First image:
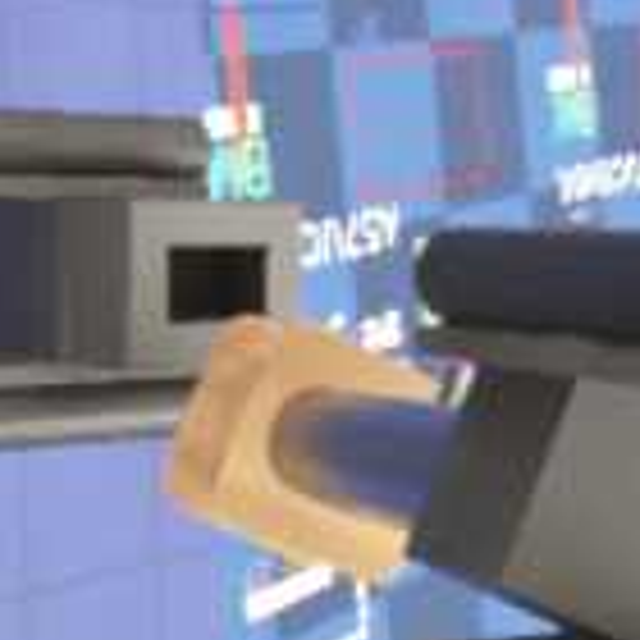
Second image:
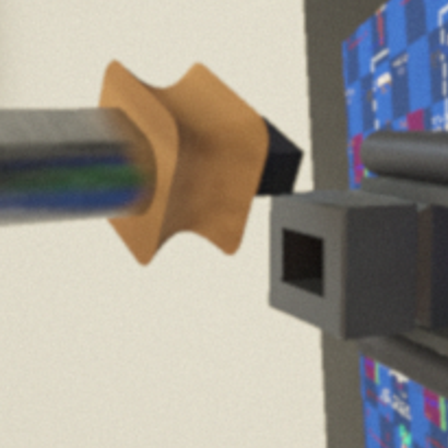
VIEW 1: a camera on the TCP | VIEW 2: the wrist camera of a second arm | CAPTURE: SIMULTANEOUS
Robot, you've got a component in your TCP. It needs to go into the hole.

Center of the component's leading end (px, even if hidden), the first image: (236, 431)
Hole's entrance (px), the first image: (218, 283)
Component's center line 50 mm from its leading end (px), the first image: (591, 505)
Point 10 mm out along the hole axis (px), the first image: (285, 288)
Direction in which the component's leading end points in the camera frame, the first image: [-0.48, -0.04, 0.88]
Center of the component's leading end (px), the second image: (279, 154)
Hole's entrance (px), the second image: (302, 261)
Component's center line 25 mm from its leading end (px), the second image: (65, 163)
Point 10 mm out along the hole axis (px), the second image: (222, 267)
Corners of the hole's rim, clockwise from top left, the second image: (282, 226), (324, 238), (324, 298), (281, 282)
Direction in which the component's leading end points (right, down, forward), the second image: [0.80, -0.03, 0.60]
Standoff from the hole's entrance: 3.3 mm
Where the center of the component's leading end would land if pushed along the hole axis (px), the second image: (304, 153)
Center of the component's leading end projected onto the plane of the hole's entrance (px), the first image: (215, 428)
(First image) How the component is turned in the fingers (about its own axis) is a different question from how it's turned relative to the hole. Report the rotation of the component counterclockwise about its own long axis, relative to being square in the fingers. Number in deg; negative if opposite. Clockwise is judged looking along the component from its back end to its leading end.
-25
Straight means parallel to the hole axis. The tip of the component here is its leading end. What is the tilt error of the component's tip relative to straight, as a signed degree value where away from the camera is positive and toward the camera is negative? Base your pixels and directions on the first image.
+8°
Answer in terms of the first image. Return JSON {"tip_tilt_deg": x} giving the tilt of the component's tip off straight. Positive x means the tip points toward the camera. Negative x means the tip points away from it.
{"tip_tilt_deg": -8}
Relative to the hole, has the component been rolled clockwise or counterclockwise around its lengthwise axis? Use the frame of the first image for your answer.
Clockwise
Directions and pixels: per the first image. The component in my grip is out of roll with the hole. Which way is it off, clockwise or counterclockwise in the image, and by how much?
Clockwise, by 25°.
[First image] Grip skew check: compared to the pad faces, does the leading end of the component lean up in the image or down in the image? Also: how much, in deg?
Down, 1°
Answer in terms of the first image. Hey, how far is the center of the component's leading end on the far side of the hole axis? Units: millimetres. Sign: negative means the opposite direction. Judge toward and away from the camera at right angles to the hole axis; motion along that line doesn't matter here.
+1.5
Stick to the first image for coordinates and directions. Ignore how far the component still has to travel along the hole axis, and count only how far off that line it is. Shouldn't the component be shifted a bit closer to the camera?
Yes
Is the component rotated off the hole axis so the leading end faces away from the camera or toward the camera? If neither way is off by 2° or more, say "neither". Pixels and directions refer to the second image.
Away
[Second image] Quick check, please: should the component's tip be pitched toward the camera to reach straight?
Yes
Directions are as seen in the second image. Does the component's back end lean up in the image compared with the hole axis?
No
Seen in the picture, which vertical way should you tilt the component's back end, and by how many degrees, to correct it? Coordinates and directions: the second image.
Up, 2°
